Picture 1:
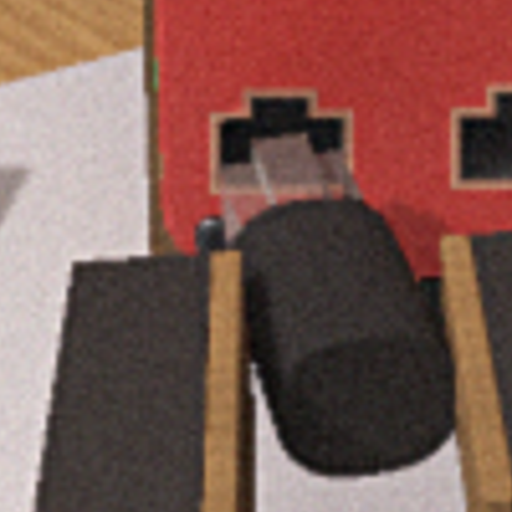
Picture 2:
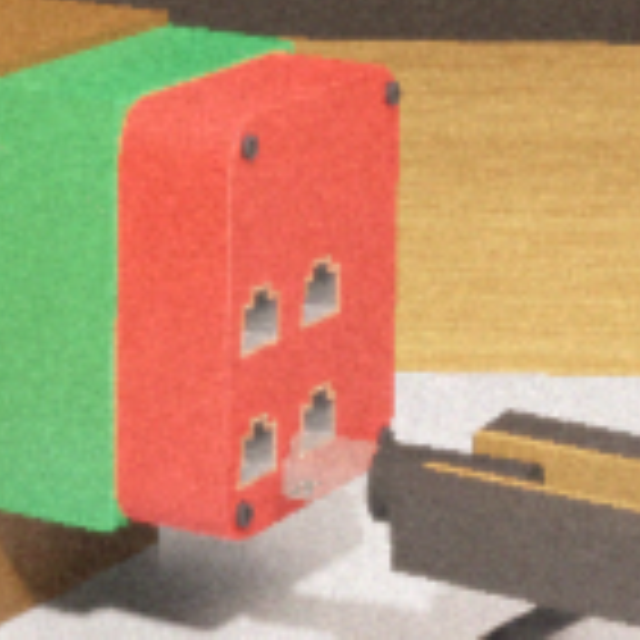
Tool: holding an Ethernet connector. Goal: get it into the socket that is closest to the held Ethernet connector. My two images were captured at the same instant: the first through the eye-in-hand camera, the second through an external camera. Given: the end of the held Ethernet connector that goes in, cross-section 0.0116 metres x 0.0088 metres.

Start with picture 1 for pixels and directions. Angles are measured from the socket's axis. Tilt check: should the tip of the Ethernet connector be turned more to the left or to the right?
right
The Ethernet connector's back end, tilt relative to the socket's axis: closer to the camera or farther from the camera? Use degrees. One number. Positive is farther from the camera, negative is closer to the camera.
0.7
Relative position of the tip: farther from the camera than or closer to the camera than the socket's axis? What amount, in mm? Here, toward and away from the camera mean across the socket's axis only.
farther, 1 mm
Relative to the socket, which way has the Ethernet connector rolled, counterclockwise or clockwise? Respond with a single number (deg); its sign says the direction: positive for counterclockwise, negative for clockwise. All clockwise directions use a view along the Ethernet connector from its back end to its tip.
3.9
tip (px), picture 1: (282, 189)
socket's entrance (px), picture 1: (281, 152)
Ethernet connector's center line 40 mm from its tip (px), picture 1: (367, 401)
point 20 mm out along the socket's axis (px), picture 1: (290, 243)
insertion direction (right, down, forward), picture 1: [-0.11, -0.45, 0.89]
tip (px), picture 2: (293, 466)
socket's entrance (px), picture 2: (257, 454)
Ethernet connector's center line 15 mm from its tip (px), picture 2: (379, 480)
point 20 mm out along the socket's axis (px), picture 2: (366, 476)
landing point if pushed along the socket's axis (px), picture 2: (257, 459)
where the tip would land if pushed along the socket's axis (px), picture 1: (279, 160)
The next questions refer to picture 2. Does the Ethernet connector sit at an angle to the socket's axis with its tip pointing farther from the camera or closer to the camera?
closer
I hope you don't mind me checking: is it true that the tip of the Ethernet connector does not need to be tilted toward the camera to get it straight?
Yes
